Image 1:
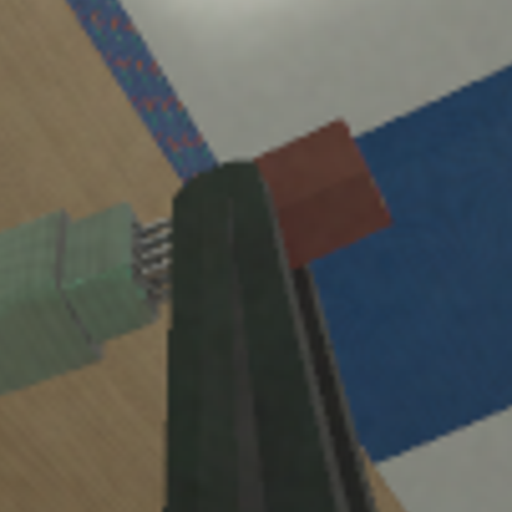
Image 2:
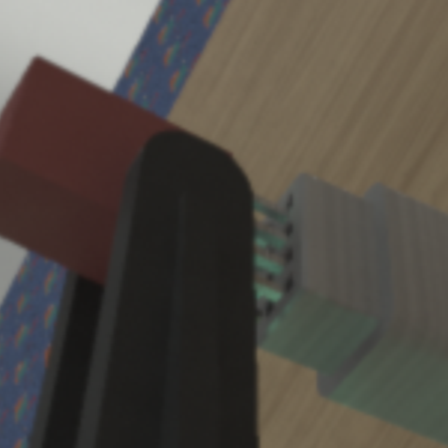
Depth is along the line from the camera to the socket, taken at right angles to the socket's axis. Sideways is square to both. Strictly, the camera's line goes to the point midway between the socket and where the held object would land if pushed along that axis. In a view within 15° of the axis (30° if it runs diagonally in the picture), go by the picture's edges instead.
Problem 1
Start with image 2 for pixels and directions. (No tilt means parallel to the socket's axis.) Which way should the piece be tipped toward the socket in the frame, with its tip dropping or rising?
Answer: rising
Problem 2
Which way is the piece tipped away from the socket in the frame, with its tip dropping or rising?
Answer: dropping
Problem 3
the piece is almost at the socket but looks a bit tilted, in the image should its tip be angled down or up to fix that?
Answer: its tip should be angled up.
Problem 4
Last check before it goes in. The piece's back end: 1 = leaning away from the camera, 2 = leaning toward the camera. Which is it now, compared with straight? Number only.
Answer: 1
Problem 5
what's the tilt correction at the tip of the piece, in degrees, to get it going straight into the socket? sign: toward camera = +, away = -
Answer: -2.6°
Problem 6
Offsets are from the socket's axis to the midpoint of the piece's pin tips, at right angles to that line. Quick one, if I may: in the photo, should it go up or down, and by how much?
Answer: Up, 1.1 mm
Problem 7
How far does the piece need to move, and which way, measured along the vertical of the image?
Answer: 1.1 mm toward the top
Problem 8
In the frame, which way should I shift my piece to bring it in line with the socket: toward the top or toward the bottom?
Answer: top
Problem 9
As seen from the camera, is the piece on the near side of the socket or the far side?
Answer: near
